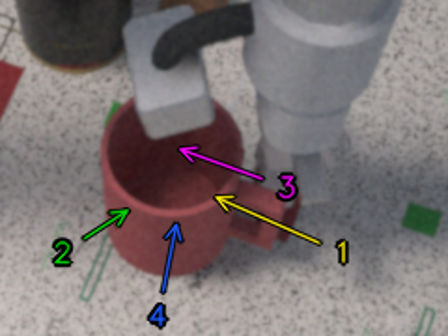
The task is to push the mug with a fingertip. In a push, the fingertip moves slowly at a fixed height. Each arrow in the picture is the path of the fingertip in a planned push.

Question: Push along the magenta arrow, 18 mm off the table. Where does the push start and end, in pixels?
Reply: From [262, 178] to [180, 149]

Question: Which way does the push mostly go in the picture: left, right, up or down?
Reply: left

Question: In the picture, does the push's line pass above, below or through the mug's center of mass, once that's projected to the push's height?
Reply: Above it

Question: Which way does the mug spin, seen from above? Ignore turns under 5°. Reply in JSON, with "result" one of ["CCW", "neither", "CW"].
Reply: {"result": "CCW"}
